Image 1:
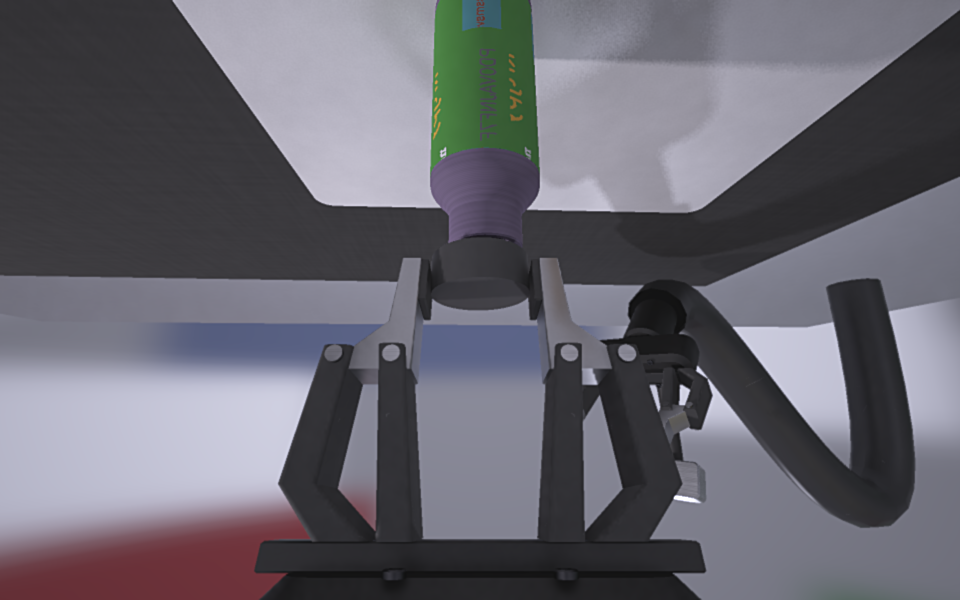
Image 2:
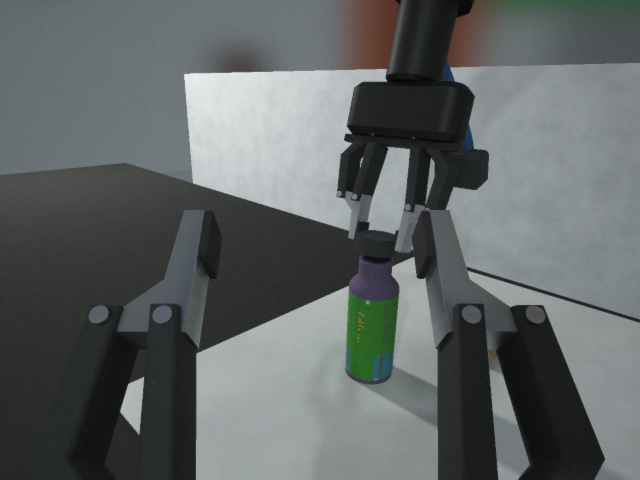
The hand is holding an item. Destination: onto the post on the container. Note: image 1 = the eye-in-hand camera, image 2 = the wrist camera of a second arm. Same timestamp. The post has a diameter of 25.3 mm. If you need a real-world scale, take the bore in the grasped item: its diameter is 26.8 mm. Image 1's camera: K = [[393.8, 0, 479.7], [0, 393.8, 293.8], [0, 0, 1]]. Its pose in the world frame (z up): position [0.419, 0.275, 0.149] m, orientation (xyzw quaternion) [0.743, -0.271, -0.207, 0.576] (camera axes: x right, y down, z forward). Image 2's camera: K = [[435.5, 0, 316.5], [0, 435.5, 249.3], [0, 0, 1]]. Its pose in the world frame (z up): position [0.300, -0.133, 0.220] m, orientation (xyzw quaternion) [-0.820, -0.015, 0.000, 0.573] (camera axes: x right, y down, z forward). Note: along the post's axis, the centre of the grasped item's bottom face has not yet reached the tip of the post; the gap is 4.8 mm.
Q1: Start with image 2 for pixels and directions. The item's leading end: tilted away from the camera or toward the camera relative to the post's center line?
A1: Toward
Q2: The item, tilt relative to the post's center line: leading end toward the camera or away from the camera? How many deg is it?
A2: Toward, 4 deg
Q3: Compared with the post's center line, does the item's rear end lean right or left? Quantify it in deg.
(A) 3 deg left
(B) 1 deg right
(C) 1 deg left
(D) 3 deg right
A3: D
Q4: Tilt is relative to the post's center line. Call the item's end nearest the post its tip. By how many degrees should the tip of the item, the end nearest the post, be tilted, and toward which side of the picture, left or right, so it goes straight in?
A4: 3° to the right
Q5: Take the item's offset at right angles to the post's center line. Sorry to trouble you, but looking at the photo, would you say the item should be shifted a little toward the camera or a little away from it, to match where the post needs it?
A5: toward
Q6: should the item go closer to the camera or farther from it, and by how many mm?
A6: closer to the camera, 3.2 mm
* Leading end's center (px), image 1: (479, 259)
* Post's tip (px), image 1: (485, 248)
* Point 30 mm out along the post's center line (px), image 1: (486, 335)
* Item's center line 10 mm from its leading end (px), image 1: (480, 287)
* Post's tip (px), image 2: (376, 258)
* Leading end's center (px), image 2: (376, 251)
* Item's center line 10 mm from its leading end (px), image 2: (377, 238)
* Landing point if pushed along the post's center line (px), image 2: (375, 257)
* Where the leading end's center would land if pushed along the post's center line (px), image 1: (479, 246)
